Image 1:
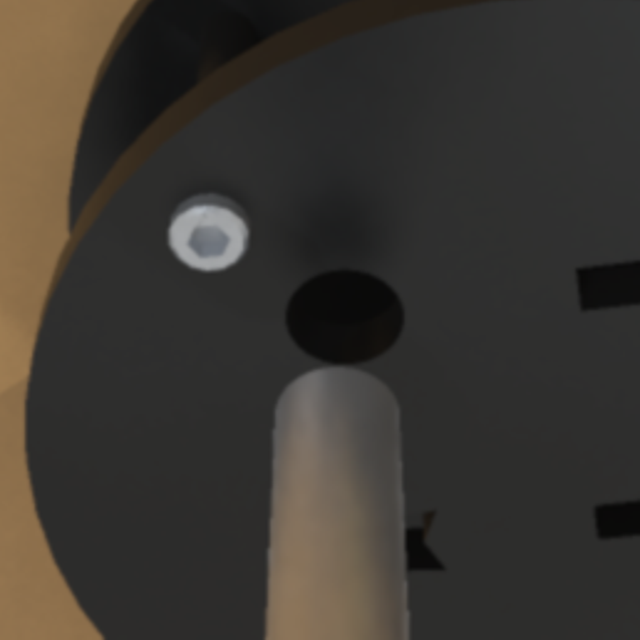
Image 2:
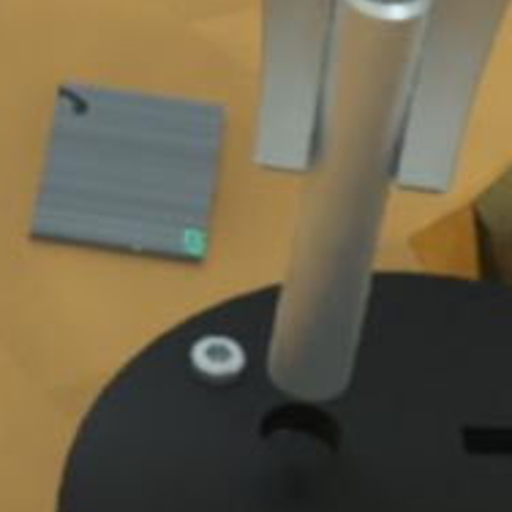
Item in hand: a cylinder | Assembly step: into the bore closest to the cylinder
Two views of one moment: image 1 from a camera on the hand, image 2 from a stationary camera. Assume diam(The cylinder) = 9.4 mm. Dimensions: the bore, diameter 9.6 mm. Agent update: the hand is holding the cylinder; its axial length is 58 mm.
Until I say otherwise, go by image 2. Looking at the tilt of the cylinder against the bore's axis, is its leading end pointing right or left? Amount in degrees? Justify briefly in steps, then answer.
Leading end at (307, 375)
50 mm back along its center line: (375, 40)
If it were straight, that would be at (375, 40)
The difference has a component of 0.0 px left
At about 9.86 px/mm, that's 0.0 / 9.86 = 0.0 mm
Its rear end leans asin(0.0 / 50) = 0° that way
=> 0°
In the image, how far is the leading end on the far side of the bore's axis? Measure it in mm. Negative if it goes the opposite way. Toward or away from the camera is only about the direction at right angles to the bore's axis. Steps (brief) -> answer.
Image 2: leading end at (307, 375), bore at (300, 433)
Image 1: leading end at (337, 407), bore at (344, 317)
Let g be the gap along the axis, d the offset away from image 2's camera, and s the offset to the right in image 2
s ≈ -0.6 mm
In image 2 it looks 6.5 mm out along the axis: 0.69 g + 0.73 d = 6.5
In image 1 it looks 6.5 mm out along the axis: 0.64 g - 0.76 d + 0.06 s = 6.5
Solving: g = 9.8 mm, d = -0.4 mm
=> -0.4
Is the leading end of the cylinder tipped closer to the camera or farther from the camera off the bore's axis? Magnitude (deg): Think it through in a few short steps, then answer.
If it were straight, the cylinder would be seen about 44° from end-on
It's seen about 44° from end-on
Its rear end leans 44 - 44 = 0°
=> 0°
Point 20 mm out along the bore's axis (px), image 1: (345, 507)
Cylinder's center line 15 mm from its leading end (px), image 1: (337, 563)
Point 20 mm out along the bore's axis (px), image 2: (325, 312)
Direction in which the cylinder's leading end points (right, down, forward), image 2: [-0.05, 0.71, 0.70]
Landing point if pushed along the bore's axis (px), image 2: (295, 434)
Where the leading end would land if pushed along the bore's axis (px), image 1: (337, 320)
